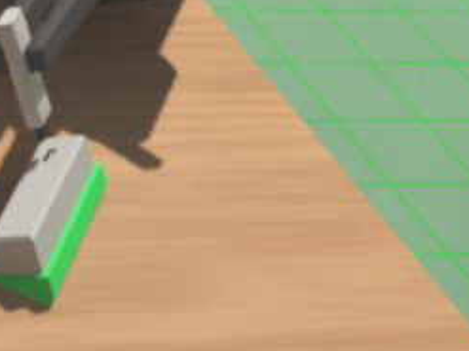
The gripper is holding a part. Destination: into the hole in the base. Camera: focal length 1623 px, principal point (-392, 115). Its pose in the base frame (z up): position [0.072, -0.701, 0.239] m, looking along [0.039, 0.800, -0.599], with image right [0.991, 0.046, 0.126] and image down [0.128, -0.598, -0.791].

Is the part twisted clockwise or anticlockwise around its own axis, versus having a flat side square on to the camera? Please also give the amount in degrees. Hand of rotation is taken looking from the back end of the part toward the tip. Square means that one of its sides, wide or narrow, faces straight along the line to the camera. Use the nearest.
Hard to tell from this view: probably between 46 deg clockwise and 11 deg clockwise. I'd look again from closer, or from another side.
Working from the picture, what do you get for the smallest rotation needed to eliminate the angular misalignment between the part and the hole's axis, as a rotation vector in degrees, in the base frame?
[0, 0, 0]
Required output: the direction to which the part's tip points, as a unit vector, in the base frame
[0.47, -0.22, -0.85]
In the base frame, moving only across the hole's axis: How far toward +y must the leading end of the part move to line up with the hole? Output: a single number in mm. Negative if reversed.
0.0
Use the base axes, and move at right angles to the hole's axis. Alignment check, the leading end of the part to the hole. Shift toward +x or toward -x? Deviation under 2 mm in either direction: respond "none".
none
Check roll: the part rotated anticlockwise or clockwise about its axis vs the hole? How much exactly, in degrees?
Hard to tell from this view: probably between 30 deg clockwise and 5 deg anticlockwise. I'd look again from closer, or from another side.
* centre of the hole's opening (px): (49, 155)
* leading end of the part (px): (44, 136)
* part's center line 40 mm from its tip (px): (13, 31)
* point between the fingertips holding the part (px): (17, 63)
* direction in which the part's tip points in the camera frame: [0.35, 0.87, 0.35]
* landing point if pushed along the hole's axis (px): (49, 155)
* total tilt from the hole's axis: 0 deg
